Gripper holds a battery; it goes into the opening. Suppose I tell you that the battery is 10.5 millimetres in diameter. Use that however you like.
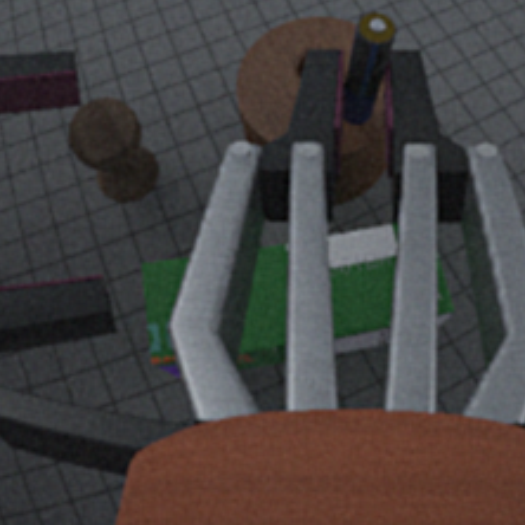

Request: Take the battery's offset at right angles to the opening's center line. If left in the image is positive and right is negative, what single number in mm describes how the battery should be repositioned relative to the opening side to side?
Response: +13.9 mm
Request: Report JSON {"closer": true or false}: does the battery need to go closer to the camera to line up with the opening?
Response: {"closer": false}
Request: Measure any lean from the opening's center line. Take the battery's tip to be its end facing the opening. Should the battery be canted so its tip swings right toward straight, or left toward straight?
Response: Right
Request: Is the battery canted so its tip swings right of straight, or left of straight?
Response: Left
